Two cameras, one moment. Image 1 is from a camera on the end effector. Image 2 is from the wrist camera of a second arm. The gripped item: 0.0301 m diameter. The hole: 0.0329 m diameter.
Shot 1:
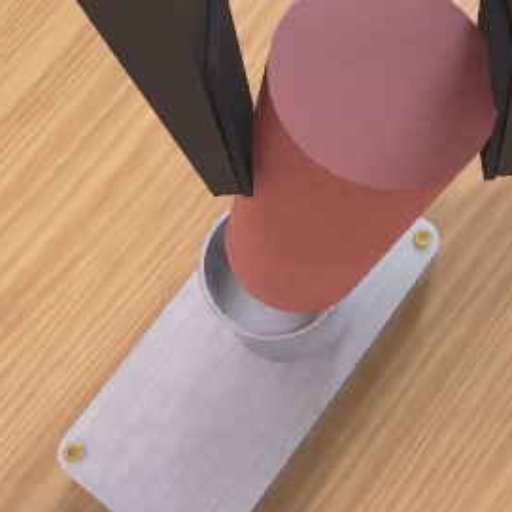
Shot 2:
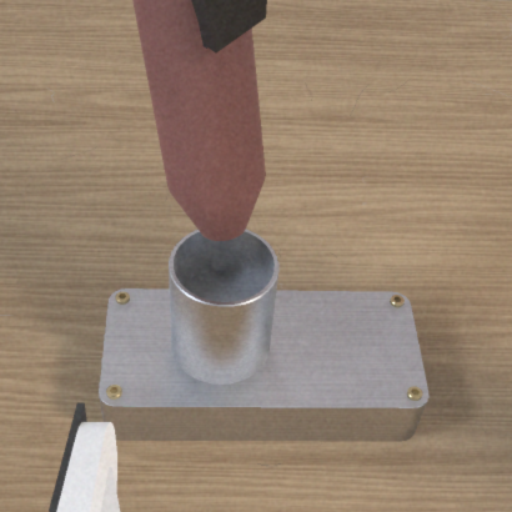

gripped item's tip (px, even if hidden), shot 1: (286,263)
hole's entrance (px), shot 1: (272,263)
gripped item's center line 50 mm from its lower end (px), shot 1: (325,190)
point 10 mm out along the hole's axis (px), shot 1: (267,252)
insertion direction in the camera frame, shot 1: [0.05, 0.31, 0.95]
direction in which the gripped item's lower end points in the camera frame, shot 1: [-0.17, 0.32, 0.93]
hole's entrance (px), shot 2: (224,263)
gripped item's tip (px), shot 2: (223,227)
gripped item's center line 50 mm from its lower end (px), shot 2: (202,80)
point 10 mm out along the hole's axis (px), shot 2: (225,241)
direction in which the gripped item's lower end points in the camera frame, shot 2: [0.10, 0.75, 0.65]
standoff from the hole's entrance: 11.2 mm
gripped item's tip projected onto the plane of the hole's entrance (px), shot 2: (222,251)
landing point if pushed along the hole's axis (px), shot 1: (291,274)
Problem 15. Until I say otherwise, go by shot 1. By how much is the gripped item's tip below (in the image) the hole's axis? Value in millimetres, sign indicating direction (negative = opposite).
2.8
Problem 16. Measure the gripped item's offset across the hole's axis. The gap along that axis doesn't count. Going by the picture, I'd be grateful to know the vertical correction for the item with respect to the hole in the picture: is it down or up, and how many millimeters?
Up, 2.8 mm
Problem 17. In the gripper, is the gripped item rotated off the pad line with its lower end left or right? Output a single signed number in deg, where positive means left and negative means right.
14
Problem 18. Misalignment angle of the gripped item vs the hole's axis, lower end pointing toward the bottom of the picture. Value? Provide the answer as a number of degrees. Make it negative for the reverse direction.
1
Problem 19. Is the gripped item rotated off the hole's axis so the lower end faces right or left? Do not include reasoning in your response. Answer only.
left
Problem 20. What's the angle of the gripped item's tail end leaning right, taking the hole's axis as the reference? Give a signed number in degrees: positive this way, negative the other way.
13
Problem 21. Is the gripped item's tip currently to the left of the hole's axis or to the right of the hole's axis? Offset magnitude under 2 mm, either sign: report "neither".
right
